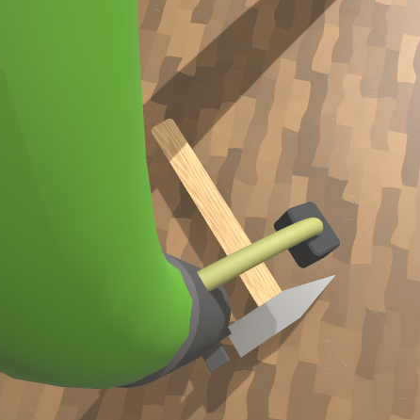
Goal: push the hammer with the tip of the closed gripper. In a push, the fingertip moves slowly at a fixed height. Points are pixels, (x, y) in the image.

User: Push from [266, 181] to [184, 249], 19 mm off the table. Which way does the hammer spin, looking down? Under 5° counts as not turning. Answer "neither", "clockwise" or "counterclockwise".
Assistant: counterclockwise
